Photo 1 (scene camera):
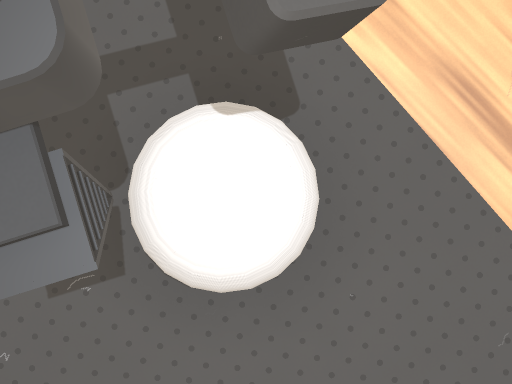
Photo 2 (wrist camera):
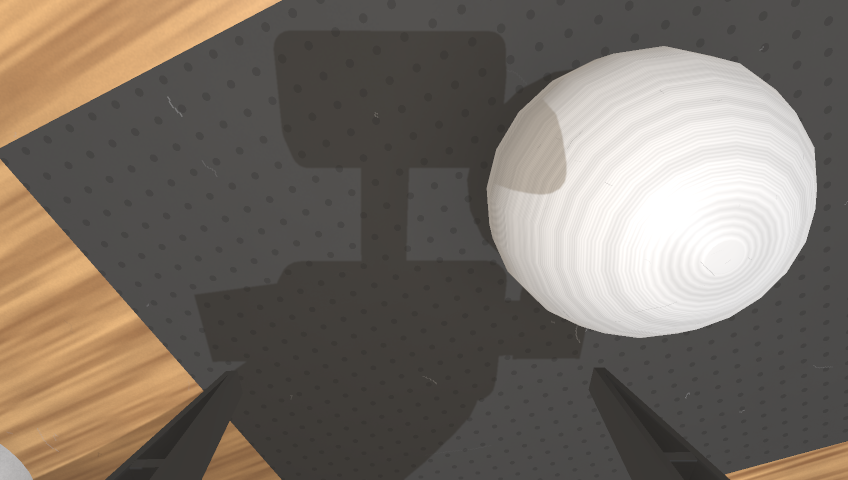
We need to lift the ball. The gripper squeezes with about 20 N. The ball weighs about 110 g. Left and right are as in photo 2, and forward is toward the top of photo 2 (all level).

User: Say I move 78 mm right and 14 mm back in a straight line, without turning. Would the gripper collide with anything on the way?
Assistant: No
